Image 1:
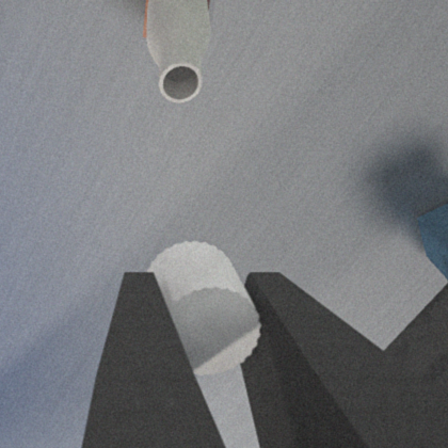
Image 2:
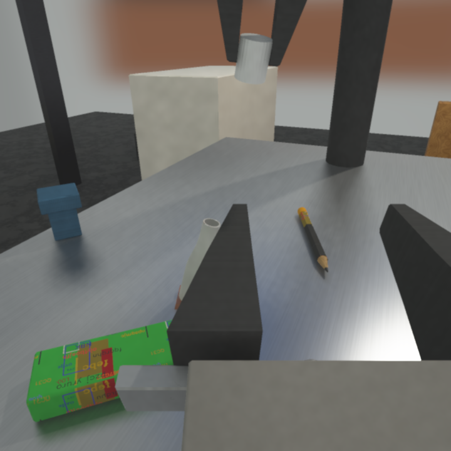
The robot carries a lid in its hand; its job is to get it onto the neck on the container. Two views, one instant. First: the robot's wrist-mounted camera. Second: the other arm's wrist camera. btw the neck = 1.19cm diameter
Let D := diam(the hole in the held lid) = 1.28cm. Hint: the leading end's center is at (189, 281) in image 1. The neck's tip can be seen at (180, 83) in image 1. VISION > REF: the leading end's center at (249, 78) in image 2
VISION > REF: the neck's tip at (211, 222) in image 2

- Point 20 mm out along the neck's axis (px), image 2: (219, 195)
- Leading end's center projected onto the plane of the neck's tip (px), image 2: (212, 221)
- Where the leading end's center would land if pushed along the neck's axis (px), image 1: (180, 86)
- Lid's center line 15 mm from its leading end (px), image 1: (203, 318)
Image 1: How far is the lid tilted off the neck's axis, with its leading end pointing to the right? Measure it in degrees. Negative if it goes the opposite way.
-8
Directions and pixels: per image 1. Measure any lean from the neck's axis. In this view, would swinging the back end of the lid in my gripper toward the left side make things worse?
No
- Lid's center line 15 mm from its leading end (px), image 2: (254, 48)
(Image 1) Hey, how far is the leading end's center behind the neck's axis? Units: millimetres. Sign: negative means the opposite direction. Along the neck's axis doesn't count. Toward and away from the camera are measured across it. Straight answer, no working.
1
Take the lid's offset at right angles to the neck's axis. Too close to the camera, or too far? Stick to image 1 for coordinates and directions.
Too far.
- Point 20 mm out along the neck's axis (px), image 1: (182, 114)
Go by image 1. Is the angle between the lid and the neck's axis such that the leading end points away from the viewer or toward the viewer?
Away
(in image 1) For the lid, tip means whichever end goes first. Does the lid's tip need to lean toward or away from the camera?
It needs to lean toward the camera.
